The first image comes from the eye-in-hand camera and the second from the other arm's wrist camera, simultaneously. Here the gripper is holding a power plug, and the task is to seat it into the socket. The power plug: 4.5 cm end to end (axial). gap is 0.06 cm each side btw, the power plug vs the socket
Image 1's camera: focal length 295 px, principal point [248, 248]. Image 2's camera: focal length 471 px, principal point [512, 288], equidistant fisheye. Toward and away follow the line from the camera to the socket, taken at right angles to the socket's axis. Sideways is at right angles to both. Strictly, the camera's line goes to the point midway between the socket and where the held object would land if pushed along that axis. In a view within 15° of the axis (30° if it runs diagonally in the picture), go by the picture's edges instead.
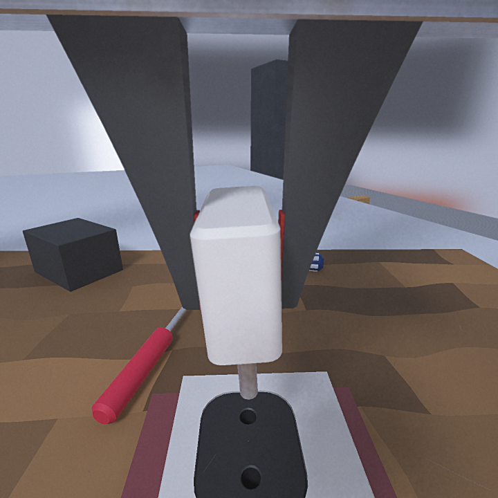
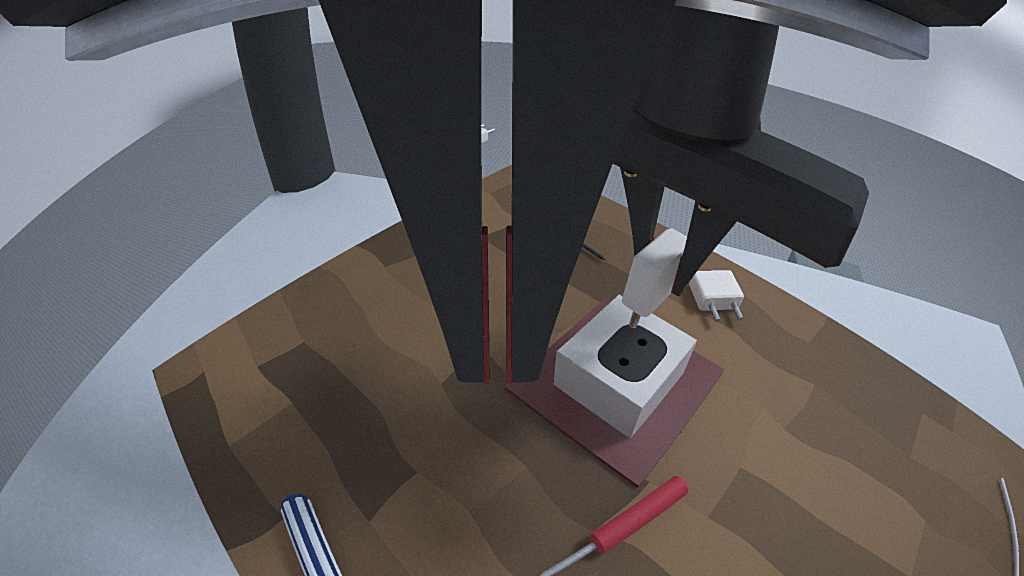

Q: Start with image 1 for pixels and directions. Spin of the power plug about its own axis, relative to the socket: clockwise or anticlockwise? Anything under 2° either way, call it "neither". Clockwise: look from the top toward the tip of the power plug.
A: neither

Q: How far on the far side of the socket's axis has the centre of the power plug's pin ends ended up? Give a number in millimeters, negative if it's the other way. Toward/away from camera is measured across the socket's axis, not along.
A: 1

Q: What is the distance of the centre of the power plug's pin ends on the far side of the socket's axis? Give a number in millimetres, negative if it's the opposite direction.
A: 1

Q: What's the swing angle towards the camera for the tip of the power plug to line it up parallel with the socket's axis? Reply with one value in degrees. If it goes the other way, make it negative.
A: 1.2
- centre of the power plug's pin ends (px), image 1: [247, 363]
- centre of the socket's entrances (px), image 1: [249, 443]
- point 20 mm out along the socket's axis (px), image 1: [249, 396]
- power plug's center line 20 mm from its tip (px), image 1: [243, 302]
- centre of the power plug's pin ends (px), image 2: [642, 315]
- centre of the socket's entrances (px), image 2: [633, 351]
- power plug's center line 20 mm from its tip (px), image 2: [652, 288]
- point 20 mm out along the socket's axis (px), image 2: [639, 327]
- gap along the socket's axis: 31 mm
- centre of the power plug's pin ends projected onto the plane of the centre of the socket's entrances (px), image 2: [632, 353]
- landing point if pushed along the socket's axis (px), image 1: [247, 439]
